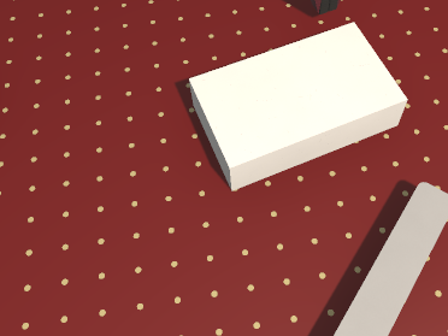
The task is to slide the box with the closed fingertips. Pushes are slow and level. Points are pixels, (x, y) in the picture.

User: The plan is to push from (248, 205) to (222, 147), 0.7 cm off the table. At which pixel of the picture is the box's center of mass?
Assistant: (295, 102)

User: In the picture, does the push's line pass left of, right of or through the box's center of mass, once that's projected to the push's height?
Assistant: Left of it

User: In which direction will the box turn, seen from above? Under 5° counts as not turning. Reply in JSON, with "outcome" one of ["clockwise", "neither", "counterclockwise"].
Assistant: {"outcome": "clockwise"}
